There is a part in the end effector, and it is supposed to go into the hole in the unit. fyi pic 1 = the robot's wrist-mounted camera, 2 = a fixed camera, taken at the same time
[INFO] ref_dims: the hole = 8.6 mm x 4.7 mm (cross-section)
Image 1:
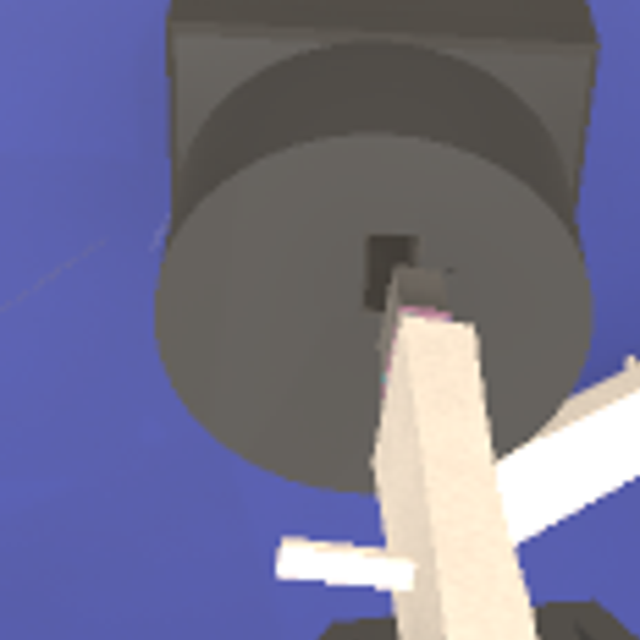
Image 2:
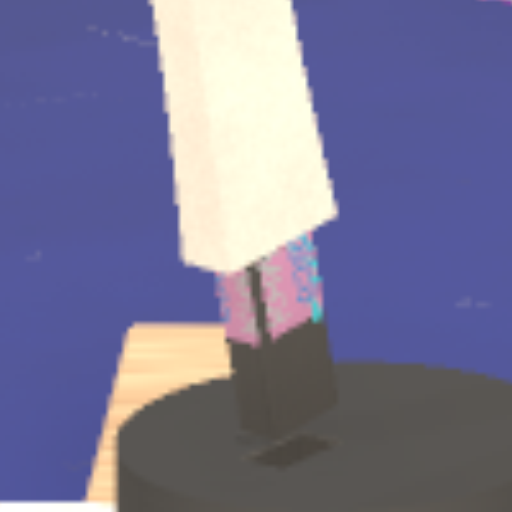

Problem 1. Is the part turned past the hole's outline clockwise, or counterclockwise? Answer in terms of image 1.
clockwise
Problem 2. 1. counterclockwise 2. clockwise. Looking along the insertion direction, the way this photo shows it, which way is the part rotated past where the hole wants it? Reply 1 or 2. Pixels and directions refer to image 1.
2
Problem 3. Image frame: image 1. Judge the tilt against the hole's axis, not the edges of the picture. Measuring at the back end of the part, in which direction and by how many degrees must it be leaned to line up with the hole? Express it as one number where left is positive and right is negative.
+2.5°
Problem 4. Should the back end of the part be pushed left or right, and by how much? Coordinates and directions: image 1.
Left, 2.5°
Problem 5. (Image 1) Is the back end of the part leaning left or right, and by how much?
Right, 2.5°
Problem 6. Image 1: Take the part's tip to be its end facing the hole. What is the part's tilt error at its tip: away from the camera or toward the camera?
The tip is off by 10.3° away from the camera.
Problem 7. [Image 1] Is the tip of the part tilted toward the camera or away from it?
away
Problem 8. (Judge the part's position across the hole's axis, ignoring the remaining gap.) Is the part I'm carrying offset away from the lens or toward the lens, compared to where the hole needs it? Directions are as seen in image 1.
It's offset away from the lens.
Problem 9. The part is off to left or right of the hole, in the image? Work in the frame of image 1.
Right
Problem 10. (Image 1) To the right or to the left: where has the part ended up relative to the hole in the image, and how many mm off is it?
To the right, 1.7 mm
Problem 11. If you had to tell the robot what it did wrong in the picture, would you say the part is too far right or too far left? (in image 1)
I'd say it's too far right.
